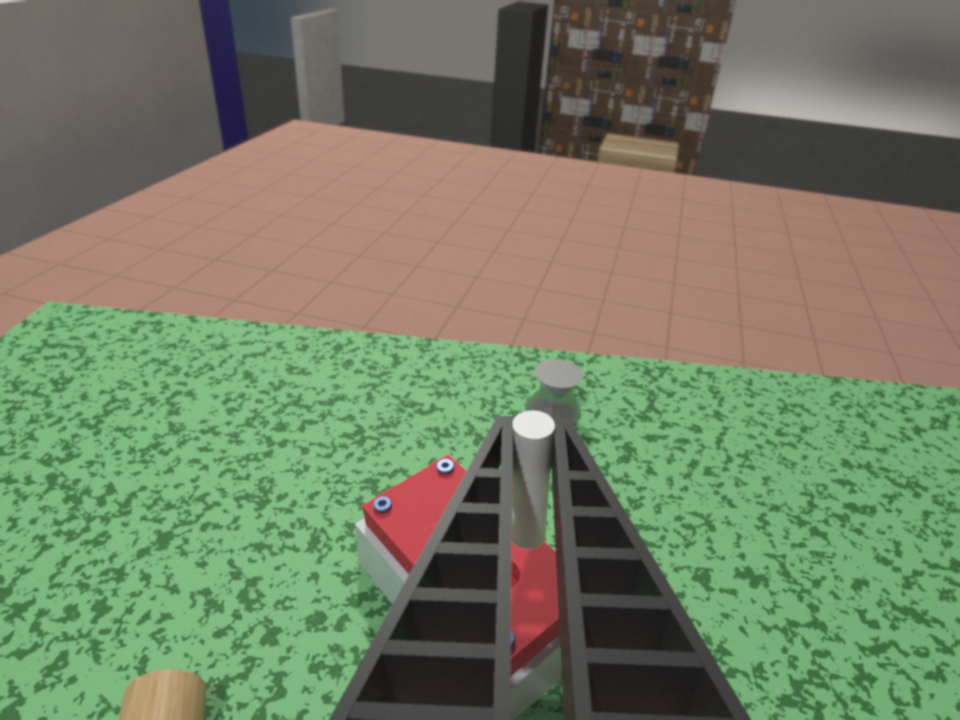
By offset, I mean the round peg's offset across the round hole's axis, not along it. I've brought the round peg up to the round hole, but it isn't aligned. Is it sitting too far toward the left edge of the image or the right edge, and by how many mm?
The right edge, 7.5 mm
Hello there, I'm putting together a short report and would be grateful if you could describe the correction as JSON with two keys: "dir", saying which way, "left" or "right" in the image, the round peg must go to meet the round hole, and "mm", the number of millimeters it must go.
{"dir": "left", "mm": 7.5}
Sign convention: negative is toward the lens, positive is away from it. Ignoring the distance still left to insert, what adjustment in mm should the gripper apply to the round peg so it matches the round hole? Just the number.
7.9
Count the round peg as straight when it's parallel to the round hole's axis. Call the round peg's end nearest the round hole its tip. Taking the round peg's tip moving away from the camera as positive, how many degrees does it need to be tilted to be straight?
2°
